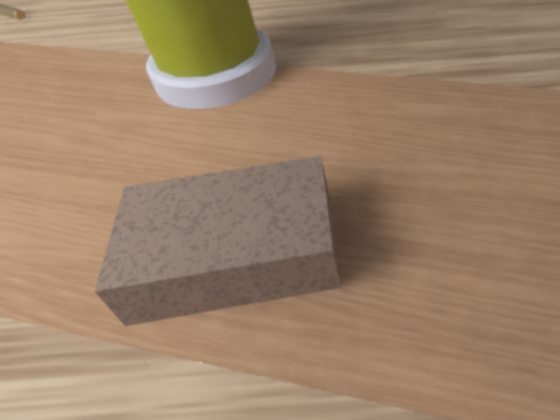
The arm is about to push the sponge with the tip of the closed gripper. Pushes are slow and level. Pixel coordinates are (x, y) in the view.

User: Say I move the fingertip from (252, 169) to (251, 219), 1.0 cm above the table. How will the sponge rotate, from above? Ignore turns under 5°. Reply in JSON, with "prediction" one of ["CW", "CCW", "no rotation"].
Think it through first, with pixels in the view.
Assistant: In the view, it goes mostly down.
The center of mass is at (229, 235). Projected to the push's height, it's at (231, 240).
The push's line passes right of the center of mass.
Pushing down, right of the center of mass, turns it clockwise.
Answer: {"prediction": "CW"}
